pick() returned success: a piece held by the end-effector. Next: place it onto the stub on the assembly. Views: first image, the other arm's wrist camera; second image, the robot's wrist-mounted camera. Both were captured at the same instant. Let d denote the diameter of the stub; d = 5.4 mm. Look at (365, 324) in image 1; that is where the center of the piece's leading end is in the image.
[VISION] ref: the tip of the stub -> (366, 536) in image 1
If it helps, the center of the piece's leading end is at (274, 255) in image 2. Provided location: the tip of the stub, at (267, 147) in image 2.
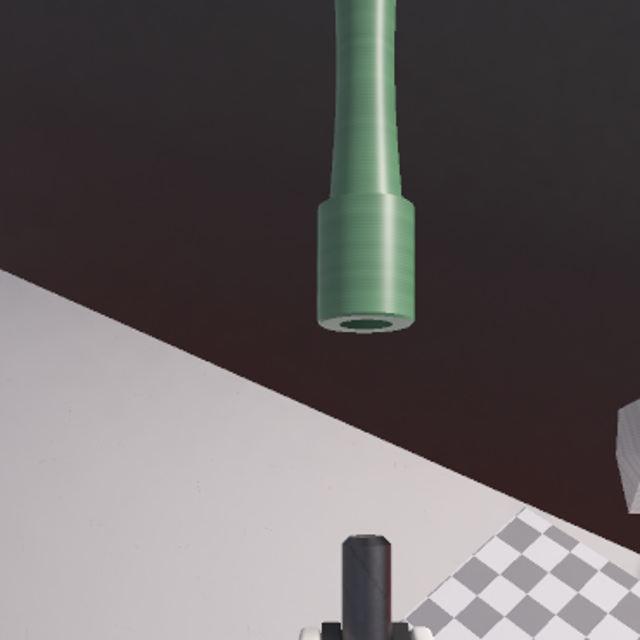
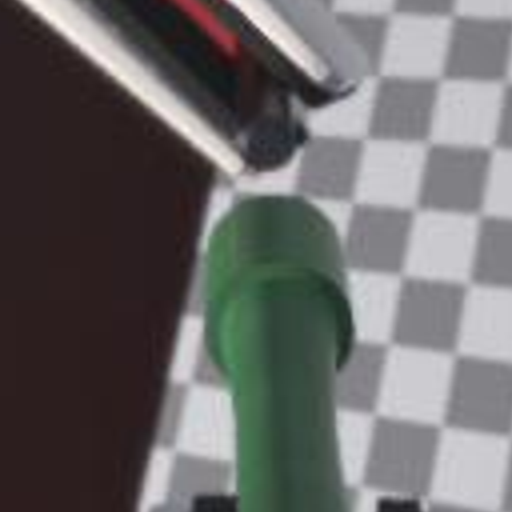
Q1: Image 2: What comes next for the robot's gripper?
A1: It's lined up and straight, so slide it straight on.
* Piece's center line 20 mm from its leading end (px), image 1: (365, 144)
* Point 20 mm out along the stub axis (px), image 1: (365, 352)
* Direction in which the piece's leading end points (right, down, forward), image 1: [0.00, 1.00, -0.04]
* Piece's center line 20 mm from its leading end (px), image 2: (282, 382)
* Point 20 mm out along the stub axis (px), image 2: (273, 239)
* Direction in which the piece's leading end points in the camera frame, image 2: [0.05, -0.31, 0.95]
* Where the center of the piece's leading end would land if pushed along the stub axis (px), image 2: (267, 147)
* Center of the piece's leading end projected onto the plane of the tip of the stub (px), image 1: (366, 536)
